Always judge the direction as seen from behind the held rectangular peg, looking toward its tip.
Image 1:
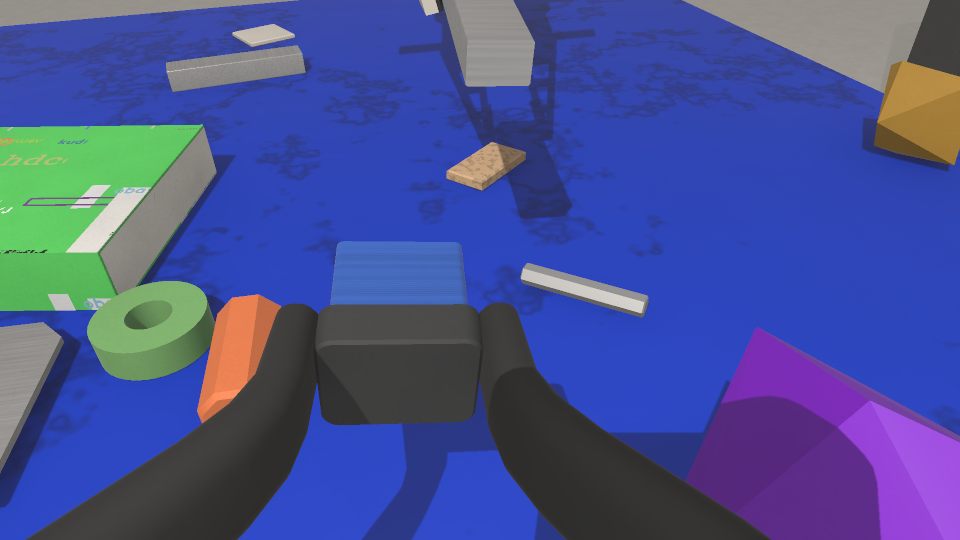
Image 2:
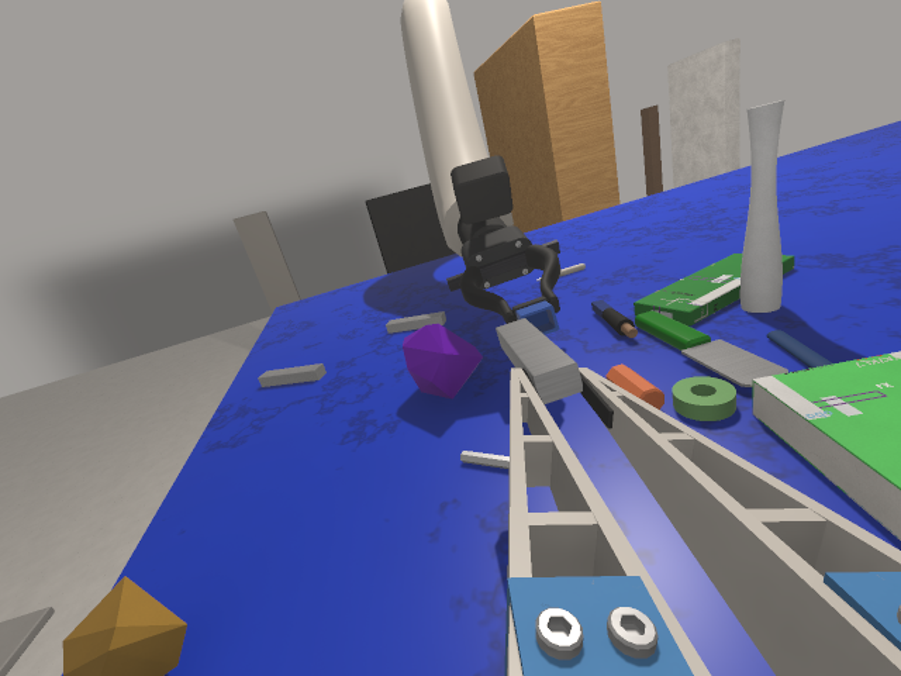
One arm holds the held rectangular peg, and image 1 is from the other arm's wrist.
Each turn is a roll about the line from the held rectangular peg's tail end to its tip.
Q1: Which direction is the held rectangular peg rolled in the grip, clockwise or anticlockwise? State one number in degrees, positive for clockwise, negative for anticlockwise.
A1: -17
